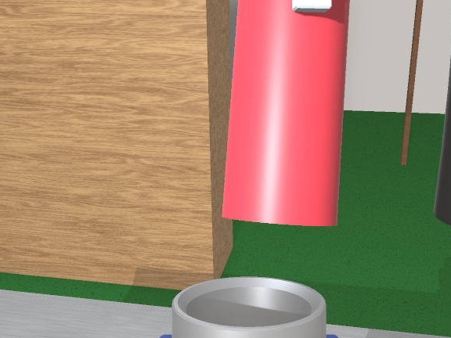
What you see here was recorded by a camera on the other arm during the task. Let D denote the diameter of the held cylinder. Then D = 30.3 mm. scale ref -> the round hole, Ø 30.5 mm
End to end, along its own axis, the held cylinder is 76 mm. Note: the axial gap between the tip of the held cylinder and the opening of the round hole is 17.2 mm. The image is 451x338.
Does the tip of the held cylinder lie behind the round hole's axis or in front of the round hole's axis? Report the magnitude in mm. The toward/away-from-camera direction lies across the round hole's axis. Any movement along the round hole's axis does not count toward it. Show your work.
Tip at (279, 220), round hole at (248, 298)
Gap along the axis ≈ 17.2 mm
Pushed straight in, it lands at (278, 284)
Its miss has a component of 14.4 px away from the viewer
Scale that way ≈ 1.28 px/mm
Offset = 14.4 / 1.28 = 11.2 mm
Answer: behind, 11.2 mm

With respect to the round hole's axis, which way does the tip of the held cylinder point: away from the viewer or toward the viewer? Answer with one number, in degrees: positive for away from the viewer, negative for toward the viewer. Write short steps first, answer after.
If it were straight, the held cylinder would be seen about 80° from end-on
It's seen about 87° from end-on
Its back end leans 87 - 80 = 7° away from the viewer, so its tip points toward the viewer
Answer: -7

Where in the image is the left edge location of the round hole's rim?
(186, 298)

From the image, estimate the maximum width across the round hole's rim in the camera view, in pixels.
126 px

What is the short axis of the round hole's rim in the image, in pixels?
43 px

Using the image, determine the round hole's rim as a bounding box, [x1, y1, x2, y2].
[186, 279, 311, 322]

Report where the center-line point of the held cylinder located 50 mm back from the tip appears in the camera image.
(291, 36)

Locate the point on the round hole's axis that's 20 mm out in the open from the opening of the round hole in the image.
(248, 217)

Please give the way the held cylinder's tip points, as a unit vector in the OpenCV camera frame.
[-0.07, 0.99, -0.07]

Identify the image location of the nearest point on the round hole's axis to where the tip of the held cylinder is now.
(248, 228)
